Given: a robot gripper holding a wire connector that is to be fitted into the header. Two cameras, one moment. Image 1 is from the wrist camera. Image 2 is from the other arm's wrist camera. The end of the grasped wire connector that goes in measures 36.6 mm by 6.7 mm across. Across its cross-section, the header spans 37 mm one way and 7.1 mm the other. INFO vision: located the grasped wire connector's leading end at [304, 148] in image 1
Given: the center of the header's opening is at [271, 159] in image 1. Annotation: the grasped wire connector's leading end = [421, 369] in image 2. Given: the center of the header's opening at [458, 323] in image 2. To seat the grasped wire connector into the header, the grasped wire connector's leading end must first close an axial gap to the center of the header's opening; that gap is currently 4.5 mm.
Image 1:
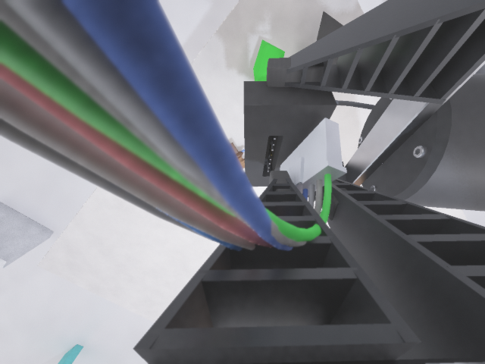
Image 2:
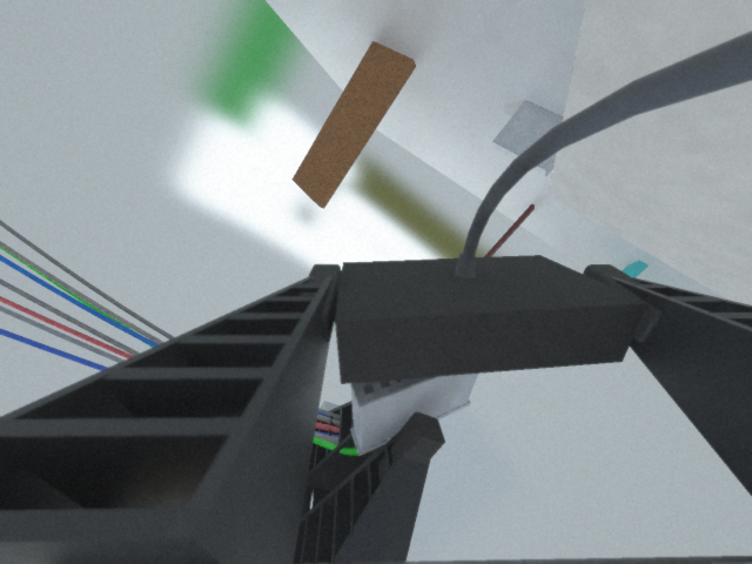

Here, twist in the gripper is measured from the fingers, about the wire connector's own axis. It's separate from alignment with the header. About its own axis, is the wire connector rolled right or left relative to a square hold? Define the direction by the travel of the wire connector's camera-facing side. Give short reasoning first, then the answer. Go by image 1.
Across its leading end, its midline runs from [298, 145] to [310, 150]
Square in the fingers, that would run from [297, 147] to [311, 149]
So it's rolled about 18° right
Final answer: Right

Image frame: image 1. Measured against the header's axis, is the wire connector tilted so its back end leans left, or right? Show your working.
Leading end at [304, 148]
20 mm back along its center line: [302, 183]
If it were straight, that would be at [312, 184]
The difference has a component of 9.8 px left
At about 2.48 px/mm, that's 9.8 / 2.48 = 4.0 mm
Its back end leans asin(4.0 / 20) = 12° that way, so its leading end points right
Final answer: Left

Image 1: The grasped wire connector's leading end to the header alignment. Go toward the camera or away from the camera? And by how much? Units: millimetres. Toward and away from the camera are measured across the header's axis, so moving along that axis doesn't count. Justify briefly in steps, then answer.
Image 1: leading end at [304, 148], header at [271, 159]
Image 2: leading end at [421, 369], header at [458, 323]
Let g be the gap along the axis, d the offset away from image 1's camera, and s the offset to the right in image 1
s ≈ 17.5 mm
In image 1 it looks -3.4 mm out along the axis: 0.8 g + 0.59 d - 0.07 s = -3.4
In image 2 it looks -7.7 mm across the axis (right is positive): 0.99 d + 0.12 s = -7.7
Solving: g = 4.6 mm, d = -9.9 mm
Final answer: 9.9 mm away

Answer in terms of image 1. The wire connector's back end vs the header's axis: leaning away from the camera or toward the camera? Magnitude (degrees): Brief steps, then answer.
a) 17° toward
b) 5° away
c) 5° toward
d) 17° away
If it were straight, the wire connector would be seen about 52° from end-on
It's seen about 47° from end-on
Its back end leans 52 - 47 = 5° toward the camera, so its leading end points away from the camera
Final answer: c

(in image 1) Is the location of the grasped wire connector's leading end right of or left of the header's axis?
Right

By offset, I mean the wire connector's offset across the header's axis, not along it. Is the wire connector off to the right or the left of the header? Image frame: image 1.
It's off to the right.

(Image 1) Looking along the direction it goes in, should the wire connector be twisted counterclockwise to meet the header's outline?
Yes.

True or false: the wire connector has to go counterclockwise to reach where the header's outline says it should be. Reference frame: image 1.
True.
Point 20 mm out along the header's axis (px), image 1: [274, 190]
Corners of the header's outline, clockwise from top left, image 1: [268, 135], [283, 135], [272, 176], [262, 176]
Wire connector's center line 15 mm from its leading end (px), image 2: [415, 401]
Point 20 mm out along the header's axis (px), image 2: [452, 374]
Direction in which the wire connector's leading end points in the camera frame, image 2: [0.03, -0.81, -0.58]
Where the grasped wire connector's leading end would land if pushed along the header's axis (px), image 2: [422, 355]
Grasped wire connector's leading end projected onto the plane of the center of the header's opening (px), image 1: [302, 141]

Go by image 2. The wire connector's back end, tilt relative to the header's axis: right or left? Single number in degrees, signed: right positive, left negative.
-5

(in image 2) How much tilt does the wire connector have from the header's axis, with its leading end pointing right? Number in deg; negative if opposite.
5

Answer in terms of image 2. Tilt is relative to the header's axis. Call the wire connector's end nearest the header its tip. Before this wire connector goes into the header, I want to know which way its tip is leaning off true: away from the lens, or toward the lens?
Toward the lens

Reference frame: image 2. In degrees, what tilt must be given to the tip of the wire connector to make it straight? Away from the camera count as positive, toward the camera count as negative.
+11°
